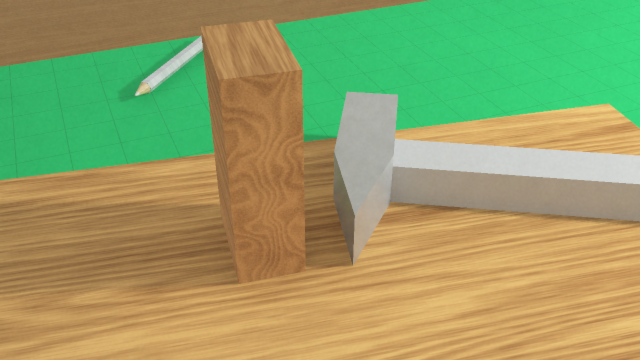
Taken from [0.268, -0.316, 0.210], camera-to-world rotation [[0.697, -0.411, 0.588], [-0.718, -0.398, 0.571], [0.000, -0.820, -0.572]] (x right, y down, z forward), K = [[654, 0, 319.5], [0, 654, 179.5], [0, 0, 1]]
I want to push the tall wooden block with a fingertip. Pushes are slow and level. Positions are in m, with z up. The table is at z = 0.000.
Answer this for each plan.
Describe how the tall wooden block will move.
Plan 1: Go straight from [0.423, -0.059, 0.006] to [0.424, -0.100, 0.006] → It slides along with almost no turn.
